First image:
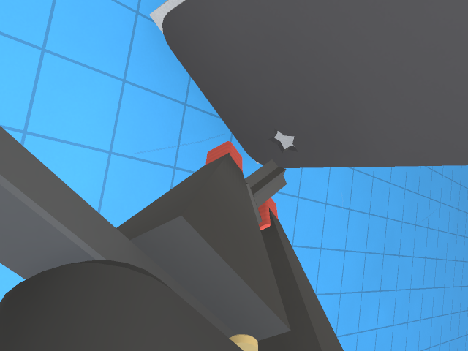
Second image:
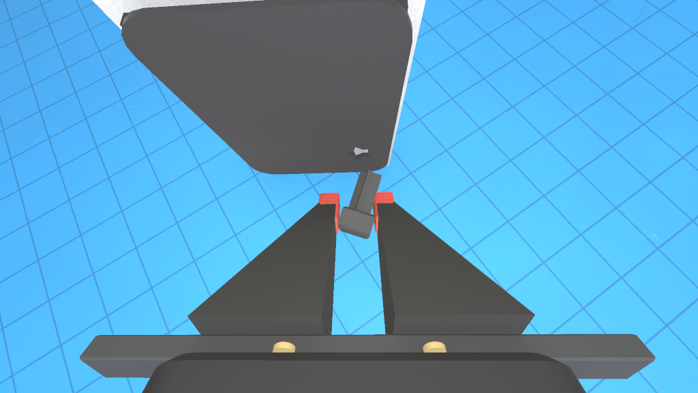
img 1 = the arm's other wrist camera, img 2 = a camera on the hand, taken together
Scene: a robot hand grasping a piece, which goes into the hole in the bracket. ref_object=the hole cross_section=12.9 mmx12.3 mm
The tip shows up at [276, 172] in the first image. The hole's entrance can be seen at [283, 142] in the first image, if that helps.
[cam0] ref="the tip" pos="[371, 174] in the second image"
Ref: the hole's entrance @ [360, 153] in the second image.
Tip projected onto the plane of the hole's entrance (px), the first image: [290, 151]
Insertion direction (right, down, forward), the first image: [0.52, -0.72, 0.45]
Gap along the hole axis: 11 mm
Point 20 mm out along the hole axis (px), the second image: [361, 194]
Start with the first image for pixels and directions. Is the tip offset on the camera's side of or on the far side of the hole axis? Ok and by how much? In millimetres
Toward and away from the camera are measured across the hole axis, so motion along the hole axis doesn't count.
Far side, 3 mm
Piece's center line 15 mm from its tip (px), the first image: [249, 193]
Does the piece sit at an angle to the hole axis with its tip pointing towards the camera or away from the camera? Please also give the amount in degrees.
Away, 11 deg
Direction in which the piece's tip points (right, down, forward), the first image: [0.67, -0.47, 0.57]
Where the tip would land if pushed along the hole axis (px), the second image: [371, 152]
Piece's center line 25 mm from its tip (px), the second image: [355, 226]
